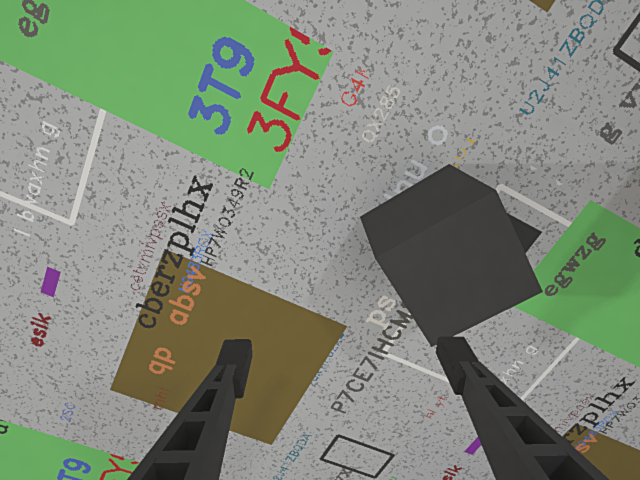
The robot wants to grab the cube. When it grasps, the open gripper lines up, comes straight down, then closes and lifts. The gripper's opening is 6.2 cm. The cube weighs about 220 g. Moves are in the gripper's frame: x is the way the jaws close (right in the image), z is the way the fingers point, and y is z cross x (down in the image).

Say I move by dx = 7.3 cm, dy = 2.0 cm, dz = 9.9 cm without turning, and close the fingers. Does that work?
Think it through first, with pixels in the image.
Open fingertips: [399, 266] and [501, 265]
Their height above the table: 2.4 cm
Way in: a finger hits the cube at [399, 295].
Answer: No.

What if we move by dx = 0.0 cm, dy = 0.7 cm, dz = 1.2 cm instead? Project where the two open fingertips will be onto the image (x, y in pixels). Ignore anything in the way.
[258, 342] and [423, 340]

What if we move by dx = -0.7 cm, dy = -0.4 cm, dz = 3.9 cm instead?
[249, 280] and [393, 279]

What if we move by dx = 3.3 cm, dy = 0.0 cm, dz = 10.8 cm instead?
[333, 231] and [434, 230]
